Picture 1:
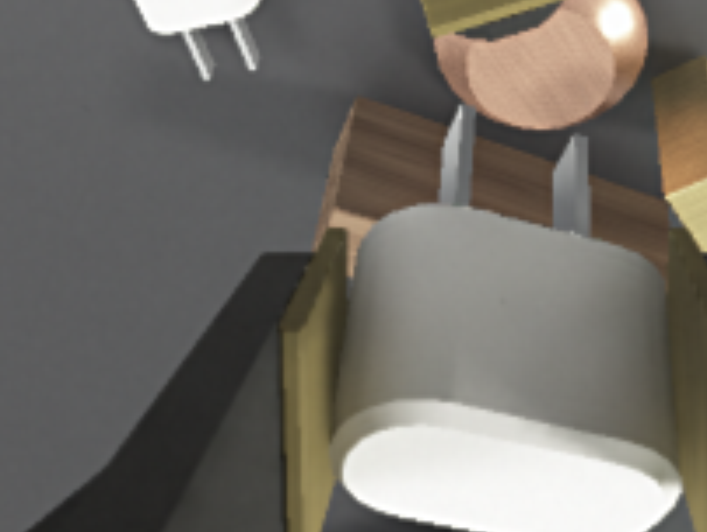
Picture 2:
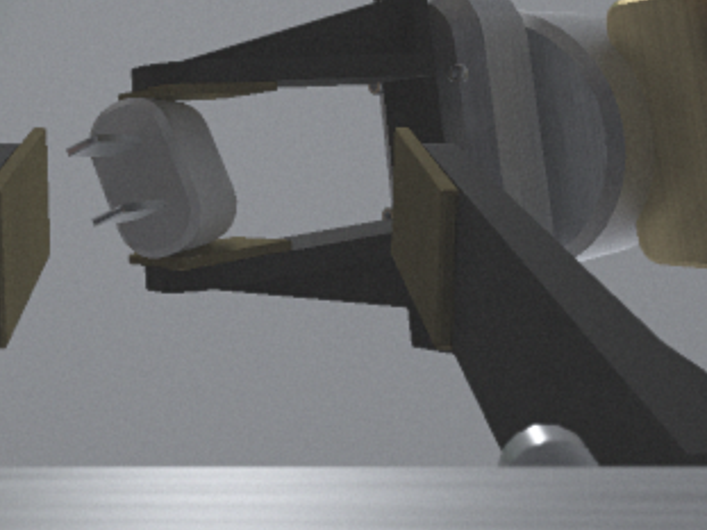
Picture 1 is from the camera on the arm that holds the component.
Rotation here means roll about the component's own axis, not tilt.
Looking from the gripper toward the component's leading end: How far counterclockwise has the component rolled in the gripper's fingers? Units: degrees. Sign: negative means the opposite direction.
-20

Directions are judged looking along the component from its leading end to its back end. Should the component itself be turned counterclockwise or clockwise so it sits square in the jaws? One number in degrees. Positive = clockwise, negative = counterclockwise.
20
